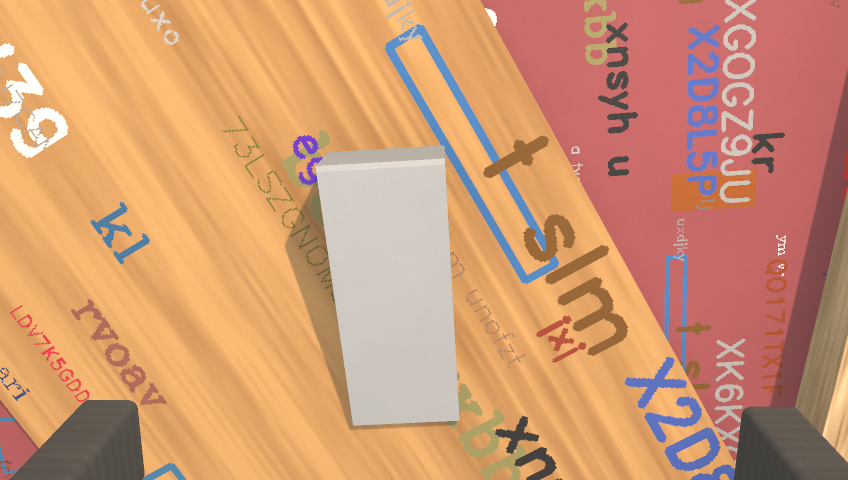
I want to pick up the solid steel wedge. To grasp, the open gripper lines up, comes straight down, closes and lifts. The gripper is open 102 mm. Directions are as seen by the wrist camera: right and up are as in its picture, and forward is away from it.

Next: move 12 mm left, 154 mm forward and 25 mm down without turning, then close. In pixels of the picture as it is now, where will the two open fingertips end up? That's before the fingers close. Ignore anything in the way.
[259, 401] and [535, 404]

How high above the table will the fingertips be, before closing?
14 mm

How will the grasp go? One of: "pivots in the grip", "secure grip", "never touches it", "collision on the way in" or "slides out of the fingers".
never touches it
